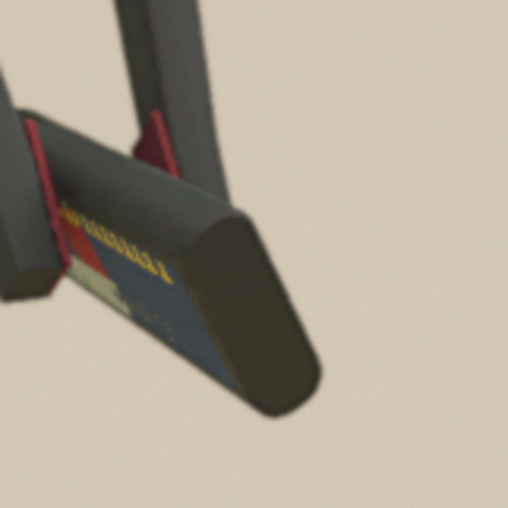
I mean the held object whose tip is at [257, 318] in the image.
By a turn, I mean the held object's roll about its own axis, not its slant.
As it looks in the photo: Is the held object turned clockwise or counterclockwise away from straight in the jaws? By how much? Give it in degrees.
27.6° counterclockwise
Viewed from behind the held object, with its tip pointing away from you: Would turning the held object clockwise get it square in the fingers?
No
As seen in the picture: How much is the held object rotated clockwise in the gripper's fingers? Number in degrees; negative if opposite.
-27.6
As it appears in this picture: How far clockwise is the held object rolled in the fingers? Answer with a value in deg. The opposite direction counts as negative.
-27.6
